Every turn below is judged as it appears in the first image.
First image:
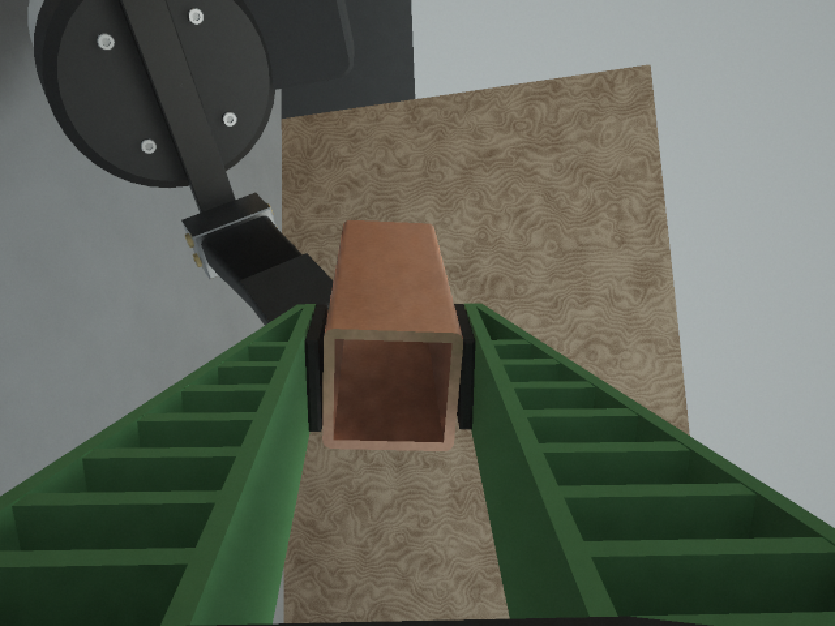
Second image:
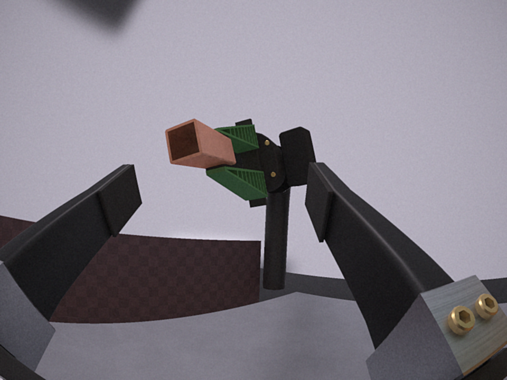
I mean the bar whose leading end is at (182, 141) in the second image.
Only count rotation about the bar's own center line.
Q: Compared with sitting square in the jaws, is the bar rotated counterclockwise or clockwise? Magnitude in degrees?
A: Clockwise, 3°
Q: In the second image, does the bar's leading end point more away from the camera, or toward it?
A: Toward
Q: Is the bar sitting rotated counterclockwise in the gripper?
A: No
